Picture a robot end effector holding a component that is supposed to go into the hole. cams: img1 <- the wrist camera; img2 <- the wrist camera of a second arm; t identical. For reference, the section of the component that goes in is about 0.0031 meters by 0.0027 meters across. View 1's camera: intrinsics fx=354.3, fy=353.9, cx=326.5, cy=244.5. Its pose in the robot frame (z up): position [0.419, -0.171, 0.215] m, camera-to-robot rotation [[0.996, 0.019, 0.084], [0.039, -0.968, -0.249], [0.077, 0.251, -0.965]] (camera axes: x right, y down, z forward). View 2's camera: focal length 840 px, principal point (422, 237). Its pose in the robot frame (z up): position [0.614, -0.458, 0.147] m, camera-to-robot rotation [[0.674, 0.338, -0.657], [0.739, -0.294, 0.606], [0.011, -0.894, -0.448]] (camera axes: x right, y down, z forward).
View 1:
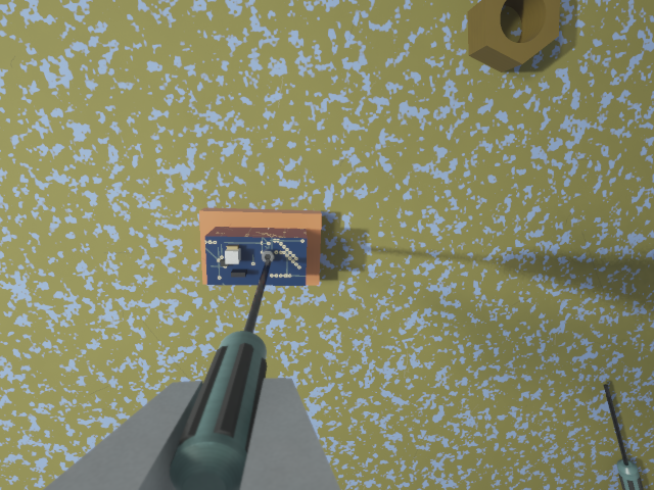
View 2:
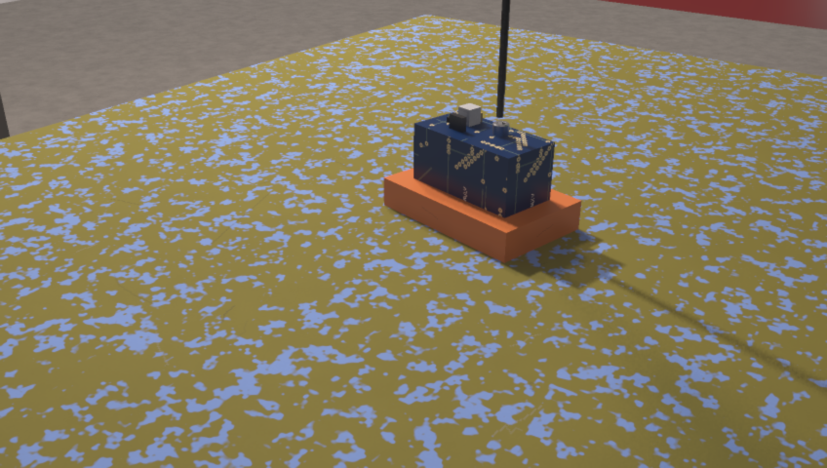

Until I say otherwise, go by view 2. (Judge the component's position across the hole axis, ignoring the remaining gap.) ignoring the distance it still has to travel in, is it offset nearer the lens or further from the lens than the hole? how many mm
nearer the lens, 1.4 mm
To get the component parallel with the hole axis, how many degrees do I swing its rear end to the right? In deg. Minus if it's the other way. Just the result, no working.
0.0
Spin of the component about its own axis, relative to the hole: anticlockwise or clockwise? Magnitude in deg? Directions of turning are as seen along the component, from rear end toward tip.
Can't tell exactly from this view: probably between 32.0° clockwise and 8.0° anticlockwise. I'd look again from closer, or from another side.
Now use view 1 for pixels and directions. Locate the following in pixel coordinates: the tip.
(268, 261)
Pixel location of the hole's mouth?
(267, 257)
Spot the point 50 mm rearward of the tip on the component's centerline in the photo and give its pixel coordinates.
(256, 302)
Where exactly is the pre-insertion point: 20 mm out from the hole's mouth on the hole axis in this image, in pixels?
(264, 269)
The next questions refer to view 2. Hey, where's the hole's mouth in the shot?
(501, 122)
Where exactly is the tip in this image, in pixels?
(499, 117)
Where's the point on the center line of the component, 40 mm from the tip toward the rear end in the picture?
(505, 12)
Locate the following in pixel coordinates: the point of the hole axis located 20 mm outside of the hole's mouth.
(504, 72)
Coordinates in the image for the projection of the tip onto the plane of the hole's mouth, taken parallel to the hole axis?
(499, 123)
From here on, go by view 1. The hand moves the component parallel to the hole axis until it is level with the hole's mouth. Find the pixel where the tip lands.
(268, 260)
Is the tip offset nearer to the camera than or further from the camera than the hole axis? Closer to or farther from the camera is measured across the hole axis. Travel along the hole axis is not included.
Further
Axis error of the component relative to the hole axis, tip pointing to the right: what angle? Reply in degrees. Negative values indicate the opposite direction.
0.0
